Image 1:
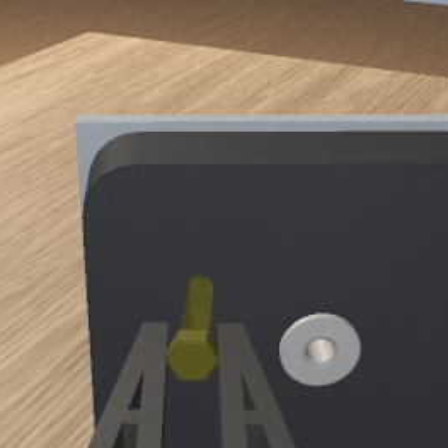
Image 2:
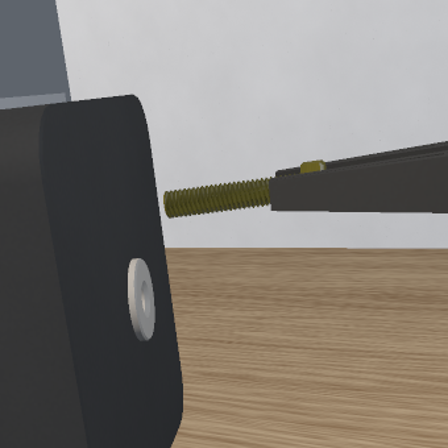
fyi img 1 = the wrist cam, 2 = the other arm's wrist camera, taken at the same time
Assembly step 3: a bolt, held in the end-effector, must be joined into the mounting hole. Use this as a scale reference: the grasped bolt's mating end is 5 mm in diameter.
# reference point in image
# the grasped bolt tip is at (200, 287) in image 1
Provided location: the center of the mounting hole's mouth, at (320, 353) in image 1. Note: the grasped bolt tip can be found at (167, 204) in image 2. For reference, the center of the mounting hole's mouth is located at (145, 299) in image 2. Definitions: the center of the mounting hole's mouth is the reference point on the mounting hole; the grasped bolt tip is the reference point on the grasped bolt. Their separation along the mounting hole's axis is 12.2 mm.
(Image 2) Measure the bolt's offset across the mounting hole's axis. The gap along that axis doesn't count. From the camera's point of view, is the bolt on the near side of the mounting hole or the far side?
The near side.

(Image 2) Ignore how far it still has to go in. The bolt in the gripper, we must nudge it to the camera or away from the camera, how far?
Away from the camera, 30.3 mm.

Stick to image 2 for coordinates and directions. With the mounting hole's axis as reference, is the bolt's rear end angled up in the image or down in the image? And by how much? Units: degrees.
Up, 1 degree

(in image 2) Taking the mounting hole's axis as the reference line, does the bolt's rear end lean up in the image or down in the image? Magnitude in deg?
Up, 1 degree

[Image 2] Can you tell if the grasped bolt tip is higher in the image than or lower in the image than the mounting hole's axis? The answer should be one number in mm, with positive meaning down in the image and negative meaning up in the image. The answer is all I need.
-17.6

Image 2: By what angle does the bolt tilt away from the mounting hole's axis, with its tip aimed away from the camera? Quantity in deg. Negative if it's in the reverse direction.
5

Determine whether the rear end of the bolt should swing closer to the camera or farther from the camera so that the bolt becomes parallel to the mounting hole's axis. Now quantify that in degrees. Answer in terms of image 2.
Farther, 5 degrees
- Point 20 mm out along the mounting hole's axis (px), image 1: (335, 406)
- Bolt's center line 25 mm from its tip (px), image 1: (192, 352)
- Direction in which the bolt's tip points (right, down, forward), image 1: [0.06, -0.49, 0.87]
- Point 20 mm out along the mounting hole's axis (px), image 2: (239, 291)
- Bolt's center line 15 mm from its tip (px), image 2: (250, 193)
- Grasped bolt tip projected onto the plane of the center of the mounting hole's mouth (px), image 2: (100, 211)
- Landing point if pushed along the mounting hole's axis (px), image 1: (198, 259)

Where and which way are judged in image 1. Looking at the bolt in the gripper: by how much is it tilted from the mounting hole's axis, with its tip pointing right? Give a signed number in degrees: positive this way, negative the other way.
4

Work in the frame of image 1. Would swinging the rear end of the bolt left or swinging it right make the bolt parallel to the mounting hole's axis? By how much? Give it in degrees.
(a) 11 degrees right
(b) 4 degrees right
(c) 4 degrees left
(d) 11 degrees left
b
